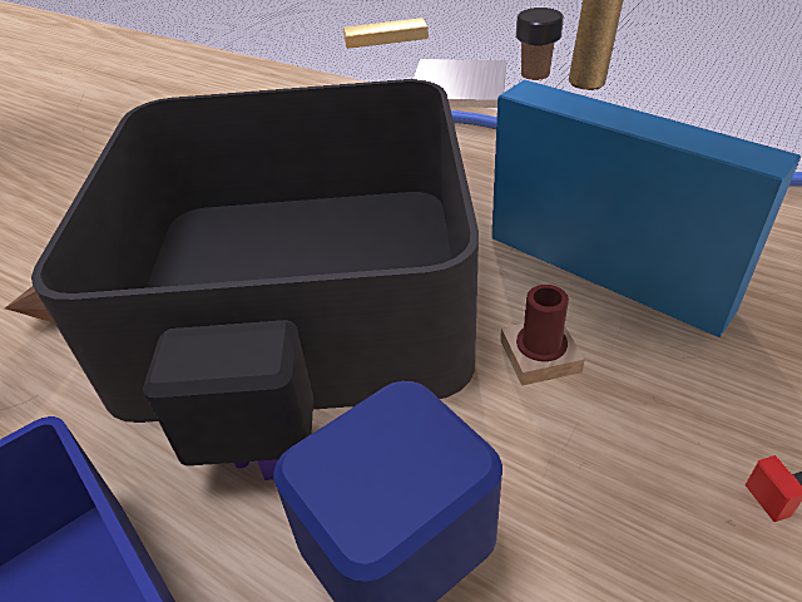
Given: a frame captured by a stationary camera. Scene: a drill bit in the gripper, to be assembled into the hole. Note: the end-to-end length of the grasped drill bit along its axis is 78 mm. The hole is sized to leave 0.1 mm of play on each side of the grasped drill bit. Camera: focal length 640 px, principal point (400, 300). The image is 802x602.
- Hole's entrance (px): (547, 297)
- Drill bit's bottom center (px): (586, 85)
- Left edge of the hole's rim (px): (533, 295)
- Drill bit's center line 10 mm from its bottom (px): (594, 42)
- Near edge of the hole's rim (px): (546, 306)
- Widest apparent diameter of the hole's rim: 29 px
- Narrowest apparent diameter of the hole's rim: 19 px
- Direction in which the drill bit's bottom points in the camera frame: [-0.03, 0.81, 0.59]
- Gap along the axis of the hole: 72.0 mm
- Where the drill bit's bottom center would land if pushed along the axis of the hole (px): (555, 301)
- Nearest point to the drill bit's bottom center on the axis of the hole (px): (575, 82)

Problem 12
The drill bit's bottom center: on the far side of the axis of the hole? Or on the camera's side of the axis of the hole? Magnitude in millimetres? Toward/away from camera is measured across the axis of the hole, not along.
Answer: 1.5 mm to the camera's side

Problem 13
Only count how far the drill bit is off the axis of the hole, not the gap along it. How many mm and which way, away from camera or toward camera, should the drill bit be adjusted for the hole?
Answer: 1.5 mm away from the camera.

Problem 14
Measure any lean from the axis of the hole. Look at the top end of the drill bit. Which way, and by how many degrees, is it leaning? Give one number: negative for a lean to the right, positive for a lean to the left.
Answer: -3°

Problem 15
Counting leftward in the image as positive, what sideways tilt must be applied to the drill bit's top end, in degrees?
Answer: 3°

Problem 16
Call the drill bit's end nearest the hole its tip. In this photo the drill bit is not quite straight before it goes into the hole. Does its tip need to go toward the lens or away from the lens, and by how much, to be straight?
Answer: Away from the lens, 8°

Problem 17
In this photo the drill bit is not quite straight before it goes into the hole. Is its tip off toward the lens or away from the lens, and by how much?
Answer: Toward the lens, 8°

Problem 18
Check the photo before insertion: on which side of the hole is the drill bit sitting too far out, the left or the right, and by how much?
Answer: The right, 2.6 mm

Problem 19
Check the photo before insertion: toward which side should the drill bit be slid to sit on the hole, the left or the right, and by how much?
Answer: The left, 2.6 mm
